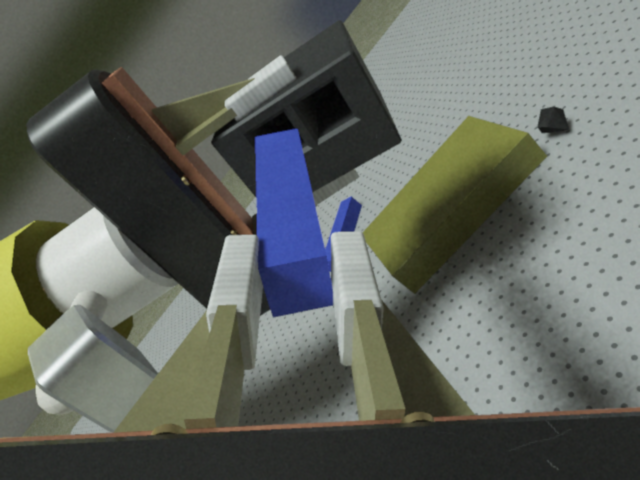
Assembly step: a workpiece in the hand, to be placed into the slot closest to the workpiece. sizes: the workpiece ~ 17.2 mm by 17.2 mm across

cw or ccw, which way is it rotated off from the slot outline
cw

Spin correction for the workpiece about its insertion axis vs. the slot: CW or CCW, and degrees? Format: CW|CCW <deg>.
CCW 23

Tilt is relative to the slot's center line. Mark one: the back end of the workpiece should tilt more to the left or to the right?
left

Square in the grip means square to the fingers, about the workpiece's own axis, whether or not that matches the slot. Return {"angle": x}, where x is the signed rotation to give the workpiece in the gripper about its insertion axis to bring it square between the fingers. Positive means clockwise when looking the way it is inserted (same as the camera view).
{"angle": 9}

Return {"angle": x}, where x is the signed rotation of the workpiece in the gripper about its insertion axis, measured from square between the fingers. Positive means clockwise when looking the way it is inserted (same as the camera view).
{"angle": -9}

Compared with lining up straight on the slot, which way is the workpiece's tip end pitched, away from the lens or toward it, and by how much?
Away from the lens, 2°

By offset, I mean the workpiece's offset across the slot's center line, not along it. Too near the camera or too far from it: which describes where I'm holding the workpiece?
Too near the camera.

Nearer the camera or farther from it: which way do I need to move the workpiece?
Farther from it.

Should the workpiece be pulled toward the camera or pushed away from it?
pushed

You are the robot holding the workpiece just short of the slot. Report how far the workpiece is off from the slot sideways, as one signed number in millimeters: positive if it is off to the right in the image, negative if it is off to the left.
+1 mm

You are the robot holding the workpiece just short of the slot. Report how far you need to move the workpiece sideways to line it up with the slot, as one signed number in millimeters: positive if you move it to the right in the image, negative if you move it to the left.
-1 mm
